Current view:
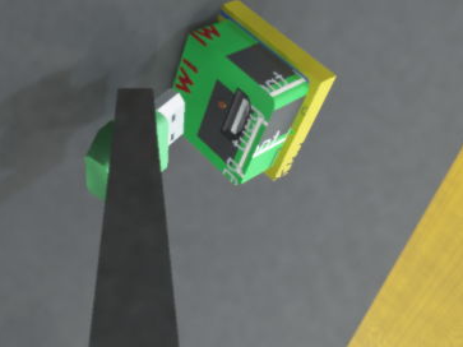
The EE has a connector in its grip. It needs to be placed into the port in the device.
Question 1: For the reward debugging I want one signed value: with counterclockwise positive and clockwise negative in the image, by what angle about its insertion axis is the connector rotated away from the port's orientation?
7°
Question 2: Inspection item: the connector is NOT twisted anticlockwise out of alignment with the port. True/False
False
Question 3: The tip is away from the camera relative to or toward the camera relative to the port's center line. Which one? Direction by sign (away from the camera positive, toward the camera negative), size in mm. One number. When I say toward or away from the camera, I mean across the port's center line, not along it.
1.4
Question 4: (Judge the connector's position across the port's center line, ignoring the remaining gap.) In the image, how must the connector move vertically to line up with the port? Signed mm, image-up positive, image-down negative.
-6.9 mm
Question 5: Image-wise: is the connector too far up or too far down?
Too far up
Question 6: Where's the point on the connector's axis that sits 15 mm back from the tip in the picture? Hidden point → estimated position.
(135, 148)
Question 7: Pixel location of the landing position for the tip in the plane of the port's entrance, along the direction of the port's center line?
(221, 93)
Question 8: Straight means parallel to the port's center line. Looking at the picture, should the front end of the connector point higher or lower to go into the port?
lower
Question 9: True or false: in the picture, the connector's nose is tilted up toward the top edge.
True
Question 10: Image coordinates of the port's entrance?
(236, 117)
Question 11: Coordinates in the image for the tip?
(176, 113)
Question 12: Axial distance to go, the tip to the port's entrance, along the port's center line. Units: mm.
15.5 mm
